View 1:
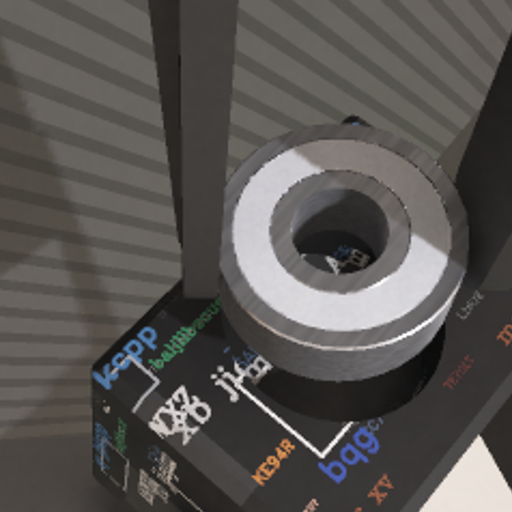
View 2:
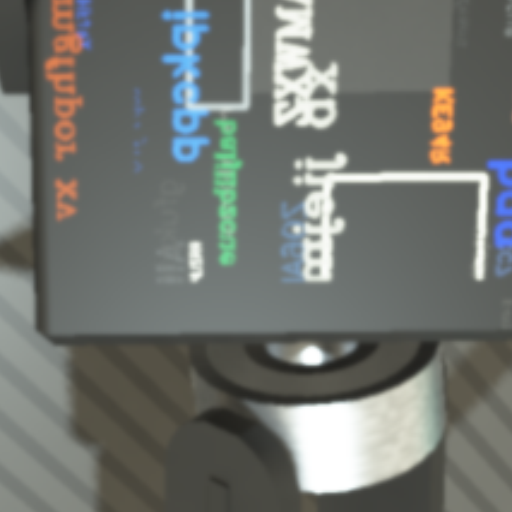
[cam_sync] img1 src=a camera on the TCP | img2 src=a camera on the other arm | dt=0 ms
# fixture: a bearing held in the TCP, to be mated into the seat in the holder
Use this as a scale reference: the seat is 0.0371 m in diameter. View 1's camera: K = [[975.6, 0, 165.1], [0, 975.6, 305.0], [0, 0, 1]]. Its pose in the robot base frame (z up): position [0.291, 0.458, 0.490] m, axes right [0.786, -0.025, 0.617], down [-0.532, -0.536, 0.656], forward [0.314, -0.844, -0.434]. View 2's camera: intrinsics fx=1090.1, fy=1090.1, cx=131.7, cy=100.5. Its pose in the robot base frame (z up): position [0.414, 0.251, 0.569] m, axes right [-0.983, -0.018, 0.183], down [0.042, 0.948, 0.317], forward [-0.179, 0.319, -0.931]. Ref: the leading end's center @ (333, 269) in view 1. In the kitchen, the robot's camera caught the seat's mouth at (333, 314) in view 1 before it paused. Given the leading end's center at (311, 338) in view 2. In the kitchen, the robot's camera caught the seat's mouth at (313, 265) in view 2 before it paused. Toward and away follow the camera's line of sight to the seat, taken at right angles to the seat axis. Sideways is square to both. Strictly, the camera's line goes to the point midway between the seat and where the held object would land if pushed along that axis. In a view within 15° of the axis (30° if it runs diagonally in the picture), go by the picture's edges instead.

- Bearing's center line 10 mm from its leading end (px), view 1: (338, 239)
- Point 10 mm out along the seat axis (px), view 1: (347, 287)
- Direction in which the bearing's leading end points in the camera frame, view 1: [0.09, 0.40, 0.91]
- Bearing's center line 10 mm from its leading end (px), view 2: (318, 399)
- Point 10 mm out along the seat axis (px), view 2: (312, 332)
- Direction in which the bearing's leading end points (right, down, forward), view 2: [-0.14, -0.95, -0.26]
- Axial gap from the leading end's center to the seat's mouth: 12.3 mm
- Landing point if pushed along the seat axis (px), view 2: (313, 257)
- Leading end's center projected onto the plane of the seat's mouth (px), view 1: (317, 304)
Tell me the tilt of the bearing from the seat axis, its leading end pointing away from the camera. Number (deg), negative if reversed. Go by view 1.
6
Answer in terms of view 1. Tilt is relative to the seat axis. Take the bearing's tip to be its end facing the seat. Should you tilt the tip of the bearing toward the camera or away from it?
toward
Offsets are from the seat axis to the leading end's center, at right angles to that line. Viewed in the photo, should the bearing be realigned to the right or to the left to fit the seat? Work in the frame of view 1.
Right
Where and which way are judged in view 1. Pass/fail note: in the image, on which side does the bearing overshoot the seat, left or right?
Left
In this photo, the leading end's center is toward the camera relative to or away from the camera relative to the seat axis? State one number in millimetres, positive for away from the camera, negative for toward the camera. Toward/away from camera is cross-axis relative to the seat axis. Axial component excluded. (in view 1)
0.4
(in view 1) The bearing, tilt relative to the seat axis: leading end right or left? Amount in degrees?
Right, 7°
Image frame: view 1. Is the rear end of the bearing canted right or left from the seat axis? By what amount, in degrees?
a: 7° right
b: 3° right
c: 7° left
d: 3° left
c
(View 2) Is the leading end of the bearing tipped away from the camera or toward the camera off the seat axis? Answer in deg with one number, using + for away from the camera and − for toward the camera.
-6
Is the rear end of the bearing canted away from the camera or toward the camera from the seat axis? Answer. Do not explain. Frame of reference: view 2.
Away
